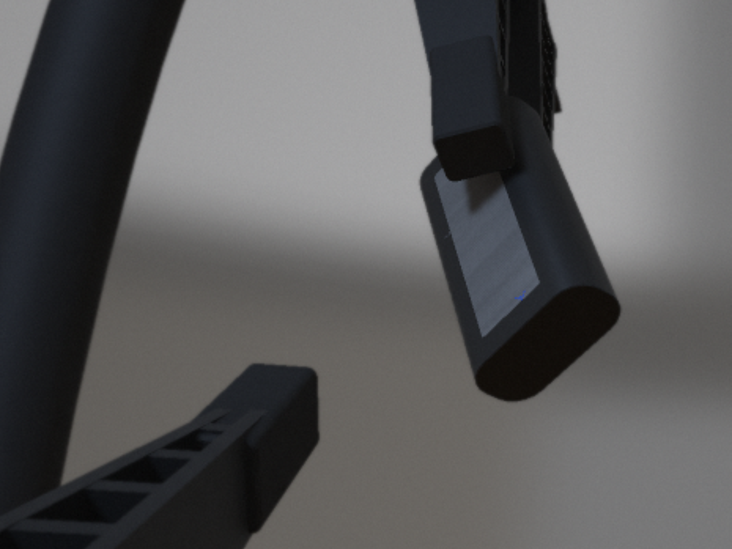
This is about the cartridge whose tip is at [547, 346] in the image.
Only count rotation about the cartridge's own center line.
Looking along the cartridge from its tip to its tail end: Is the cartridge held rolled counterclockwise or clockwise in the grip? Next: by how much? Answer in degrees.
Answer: Counterclockwise, 32°

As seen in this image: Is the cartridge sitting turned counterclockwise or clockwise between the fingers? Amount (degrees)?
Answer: Counterclockwise, 32°
